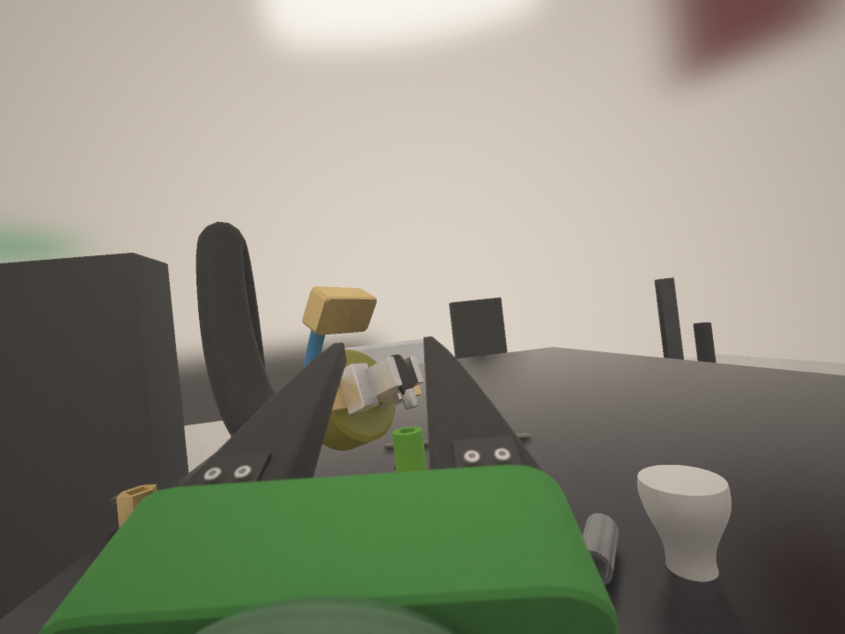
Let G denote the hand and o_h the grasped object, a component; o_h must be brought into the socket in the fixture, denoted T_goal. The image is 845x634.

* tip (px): [412, 407]
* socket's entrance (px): [407, 430]
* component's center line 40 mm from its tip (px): [396, 357]
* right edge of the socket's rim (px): [415, 429]
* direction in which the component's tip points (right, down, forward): [0.32, 0.90, -0.30]
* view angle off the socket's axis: 75°
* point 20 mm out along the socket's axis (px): [404, 402]
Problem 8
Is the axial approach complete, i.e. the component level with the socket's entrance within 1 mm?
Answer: no
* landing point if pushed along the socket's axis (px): [414, 426]
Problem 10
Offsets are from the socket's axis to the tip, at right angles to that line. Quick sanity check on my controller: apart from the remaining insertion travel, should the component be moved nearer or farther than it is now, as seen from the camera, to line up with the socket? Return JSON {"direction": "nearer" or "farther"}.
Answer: {"direction": "nearer"}
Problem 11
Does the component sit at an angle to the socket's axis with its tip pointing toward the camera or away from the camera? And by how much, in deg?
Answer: toward, 17°
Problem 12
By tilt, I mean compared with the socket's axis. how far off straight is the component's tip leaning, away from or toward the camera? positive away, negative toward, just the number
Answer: -17°
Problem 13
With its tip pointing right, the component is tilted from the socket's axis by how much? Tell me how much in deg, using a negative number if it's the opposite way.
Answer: 11
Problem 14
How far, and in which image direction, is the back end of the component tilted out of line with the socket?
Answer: 11° to the left
